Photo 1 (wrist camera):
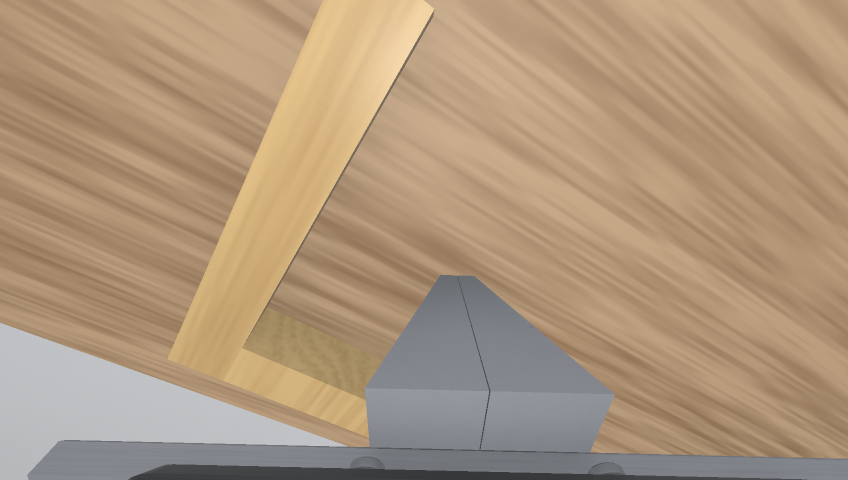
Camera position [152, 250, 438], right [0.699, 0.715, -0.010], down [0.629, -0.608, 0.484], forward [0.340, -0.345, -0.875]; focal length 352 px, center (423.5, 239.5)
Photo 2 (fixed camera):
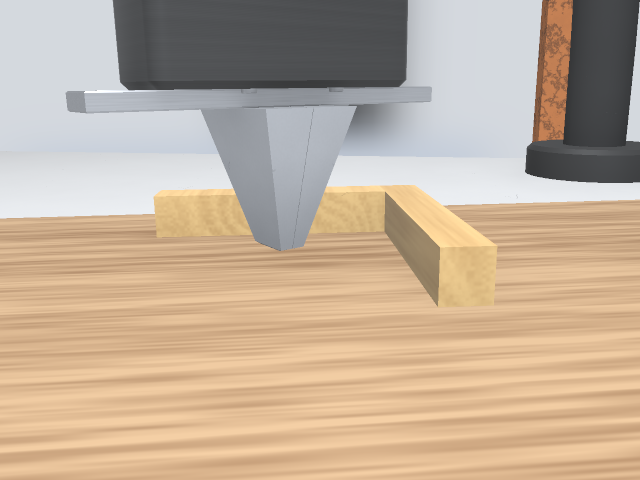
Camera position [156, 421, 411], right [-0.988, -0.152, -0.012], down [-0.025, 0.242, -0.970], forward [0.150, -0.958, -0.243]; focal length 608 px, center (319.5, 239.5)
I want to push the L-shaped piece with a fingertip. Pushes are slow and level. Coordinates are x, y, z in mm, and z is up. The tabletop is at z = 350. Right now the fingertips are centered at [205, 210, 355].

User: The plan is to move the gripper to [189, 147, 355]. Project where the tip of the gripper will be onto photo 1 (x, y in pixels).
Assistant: [289, 374]

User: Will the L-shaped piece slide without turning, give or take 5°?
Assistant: No.

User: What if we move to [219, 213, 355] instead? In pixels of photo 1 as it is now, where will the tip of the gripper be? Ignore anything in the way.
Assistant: [495, 320]
